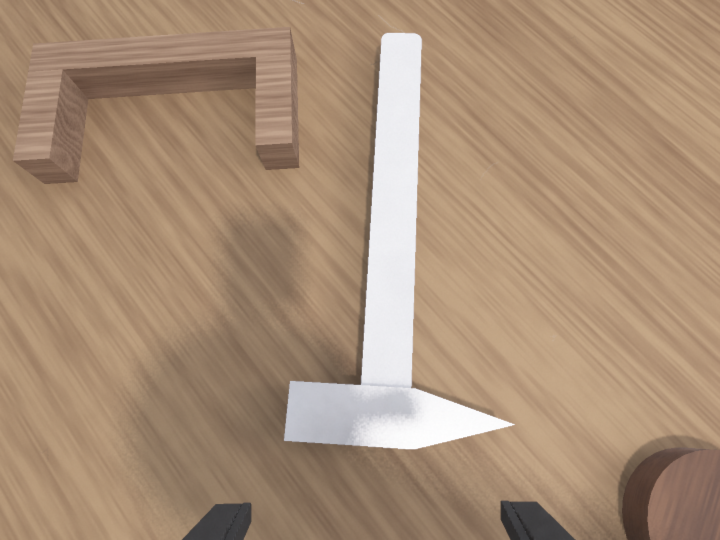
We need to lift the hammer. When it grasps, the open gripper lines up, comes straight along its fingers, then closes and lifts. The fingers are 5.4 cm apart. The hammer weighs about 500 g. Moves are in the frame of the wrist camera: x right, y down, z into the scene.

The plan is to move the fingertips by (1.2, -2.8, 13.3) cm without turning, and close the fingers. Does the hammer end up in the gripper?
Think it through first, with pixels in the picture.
Open fingertips: (335, 320) and (446, 318)
Their height above the table: 2.4 cm
Way in: clear.
Between the pads: nothing. They close 0.4 cm short of it.
Answer: No.

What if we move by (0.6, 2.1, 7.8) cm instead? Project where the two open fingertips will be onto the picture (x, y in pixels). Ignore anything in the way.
(313, 465) and (457, 464)
